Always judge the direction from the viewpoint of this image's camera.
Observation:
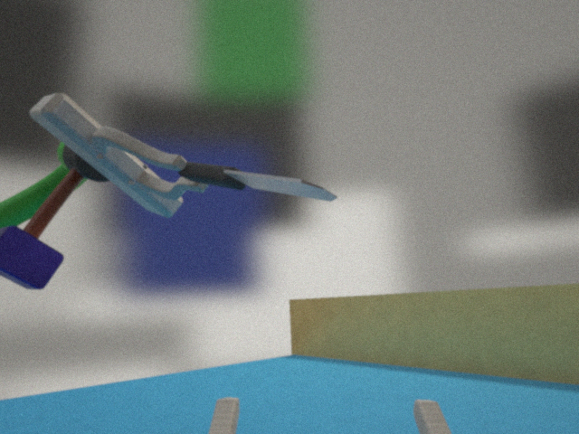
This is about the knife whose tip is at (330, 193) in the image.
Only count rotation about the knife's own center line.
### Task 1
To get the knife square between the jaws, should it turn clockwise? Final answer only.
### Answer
Yes

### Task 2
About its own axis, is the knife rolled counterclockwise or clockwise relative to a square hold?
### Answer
Counterclockwise

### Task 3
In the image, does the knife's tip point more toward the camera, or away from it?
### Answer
Toward
